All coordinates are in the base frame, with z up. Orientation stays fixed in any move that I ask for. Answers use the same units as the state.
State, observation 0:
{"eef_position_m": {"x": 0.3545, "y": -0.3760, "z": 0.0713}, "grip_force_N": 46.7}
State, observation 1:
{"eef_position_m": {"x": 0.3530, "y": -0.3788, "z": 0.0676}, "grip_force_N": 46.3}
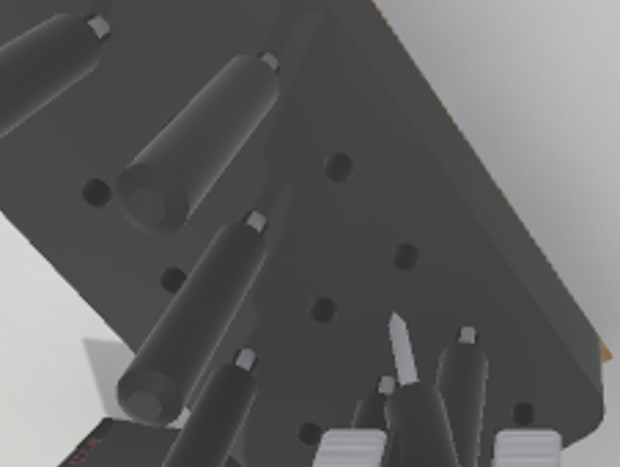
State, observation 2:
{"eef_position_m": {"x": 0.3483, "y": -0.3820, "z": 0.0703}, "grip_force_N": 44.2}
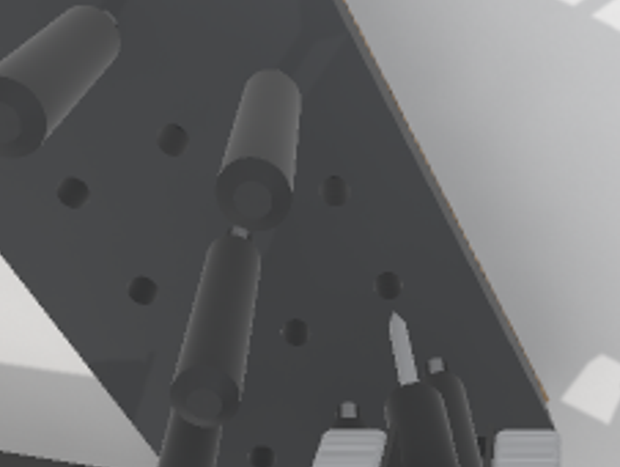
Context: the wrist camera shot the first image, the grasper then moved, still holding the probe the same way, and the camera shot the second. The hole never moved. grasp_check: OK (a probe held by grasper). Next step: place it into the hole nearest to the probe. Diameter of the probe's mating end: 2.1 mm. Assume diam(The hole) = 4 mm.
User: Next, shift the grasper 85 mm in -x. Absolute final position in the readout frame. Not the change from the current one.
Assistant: {"x": 0.2633, "y": -0.3820, "z": 0.0703}
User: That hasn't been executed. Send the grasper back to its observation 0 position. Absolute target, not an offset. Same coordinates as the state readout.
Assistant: {"x": 0.3545, "y": -0.3760, "z": 0.0713}
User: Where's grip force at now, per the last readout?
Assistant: 44.2 N
